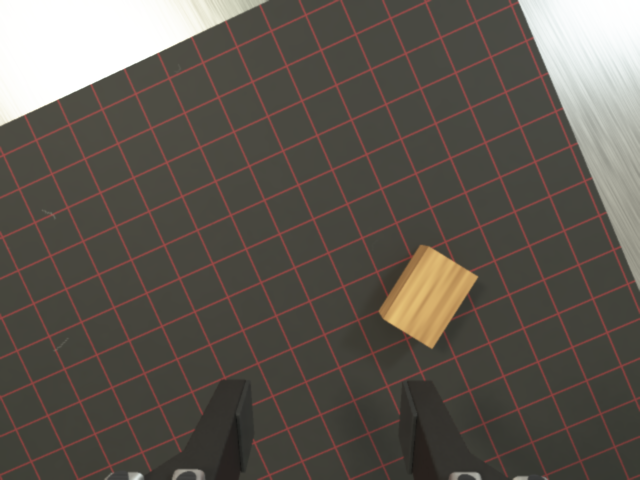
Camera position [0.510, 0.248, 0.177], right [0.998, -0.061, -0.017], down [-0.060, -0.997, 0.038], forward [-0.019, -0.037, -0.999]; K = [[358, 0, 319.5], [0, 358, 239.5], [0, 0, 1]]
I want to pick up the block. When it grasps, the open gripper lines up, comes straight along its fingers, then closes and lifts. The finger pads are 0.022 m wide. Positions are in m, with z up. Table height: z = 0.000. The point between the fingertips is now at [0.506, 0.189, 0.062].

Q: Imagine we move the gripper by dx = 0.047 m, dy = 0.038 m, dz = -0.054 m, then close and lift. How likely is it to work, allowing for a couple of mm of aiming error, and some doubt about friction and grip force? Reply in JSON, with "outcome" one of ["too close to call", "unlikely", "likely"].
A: {"outcome": "too close to call"}
